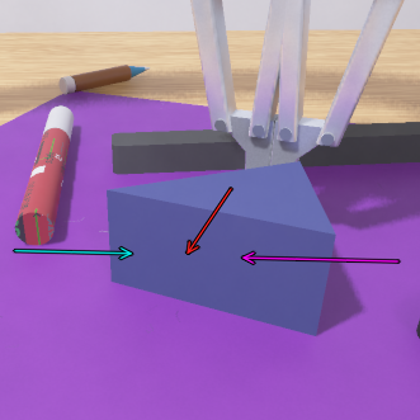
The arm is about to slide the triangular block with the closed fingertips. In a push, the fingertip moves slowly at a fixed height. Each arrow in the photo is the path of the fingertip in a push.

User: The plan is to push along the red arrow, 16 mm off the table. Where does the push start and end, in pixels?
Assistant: From [231, 188] to [188, 252]

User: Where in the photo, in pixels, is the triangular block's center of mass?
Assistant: [240, 241]

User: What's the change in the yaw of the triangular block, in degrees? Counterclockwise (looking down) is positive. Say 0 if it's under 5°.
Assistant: 29
